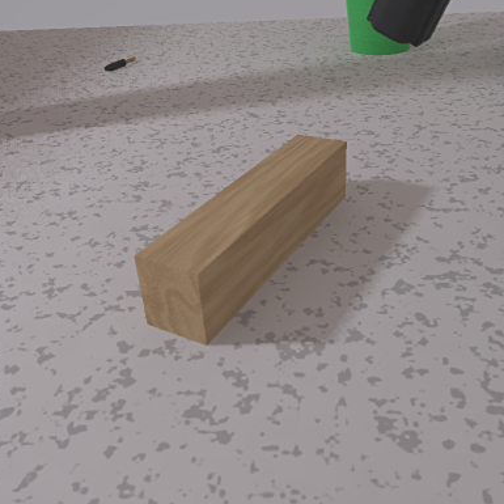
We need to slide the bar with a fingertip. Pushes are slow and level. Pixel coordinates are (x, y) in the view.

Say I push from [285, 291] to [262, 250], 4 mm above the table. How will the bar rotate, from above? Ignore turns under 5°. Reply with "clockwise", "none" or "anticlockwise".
clockwise
